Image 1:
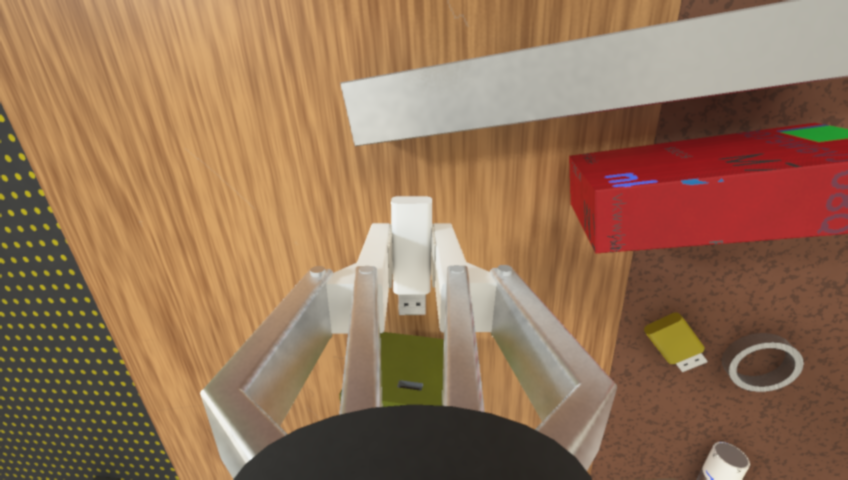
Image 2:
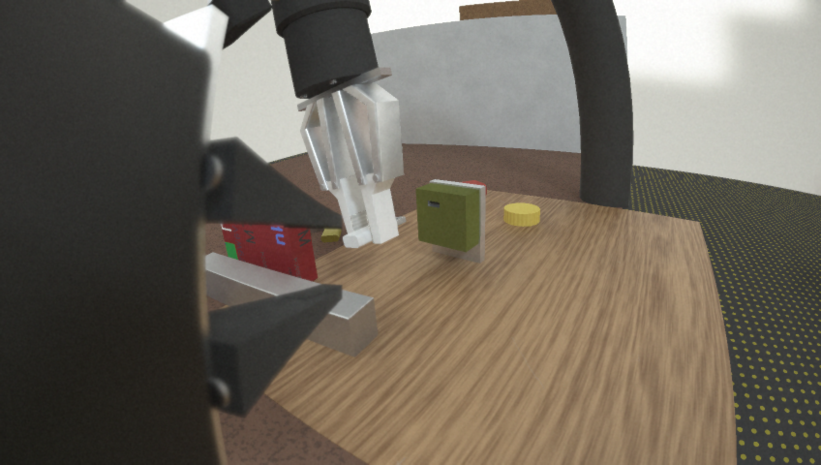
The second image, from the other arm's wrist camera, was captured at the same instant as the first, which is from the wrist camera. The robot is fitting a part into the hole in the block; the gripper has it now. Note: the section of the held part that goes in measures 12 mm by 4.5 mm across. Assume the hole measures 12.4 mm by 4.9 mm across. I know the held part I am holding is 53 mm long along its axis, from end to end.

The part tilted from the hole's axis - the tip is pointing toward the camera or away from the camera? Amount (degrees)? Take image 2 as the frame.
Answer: 0 deg
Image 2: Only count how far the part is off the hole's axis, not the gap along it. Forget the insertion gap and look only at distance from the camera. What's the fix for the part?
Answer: Move it toward the camera.
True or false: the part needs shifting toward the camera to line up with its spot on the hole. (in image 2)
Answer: True
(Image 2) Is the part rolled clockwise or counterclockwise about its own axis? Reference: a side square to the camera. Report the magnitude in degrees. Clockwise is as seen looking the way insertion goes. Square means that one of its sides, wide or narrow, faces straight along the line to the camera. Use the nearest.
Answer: Clockwise, 16 deg
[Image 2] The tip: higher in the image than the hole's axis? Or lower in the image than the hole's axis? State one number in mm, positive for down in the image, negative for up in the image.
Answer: +0.2
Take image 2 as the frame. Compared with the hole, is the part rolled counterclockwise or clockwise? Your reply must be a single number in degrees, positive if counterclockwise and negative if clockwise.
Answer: +12
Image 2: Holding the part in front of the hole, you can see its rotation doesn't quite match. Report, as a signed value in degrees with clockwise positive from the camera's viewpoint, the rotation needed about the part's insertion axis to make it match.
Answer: +12 degrees
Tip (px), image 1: (412, 312)
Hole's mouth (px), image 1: (410, 385)
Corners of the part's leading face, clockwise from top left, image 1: (398, 309), (425, 309), (425, 315), (398, 315)
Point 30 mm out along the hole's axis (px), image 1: (409, 337)
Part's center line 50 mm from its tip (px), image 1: (411, 207)
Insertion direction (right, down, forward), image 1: [-0.01, 0.91, 0.42]
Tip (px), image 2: (400, 219)
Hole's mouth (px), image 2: (433, 204)
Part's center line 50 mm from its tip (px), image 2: (354, 240)
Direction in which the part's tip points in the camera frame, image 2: [0.62, -0.31, 0.72]
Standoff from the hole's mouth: 43.7 mm
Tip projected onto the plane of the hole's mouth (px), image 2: (432, 204)
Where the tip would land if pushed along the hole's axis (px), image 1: (412, 384)
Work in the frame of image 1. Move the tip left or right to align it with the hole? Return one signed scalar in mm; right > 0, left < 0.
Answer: -1.1
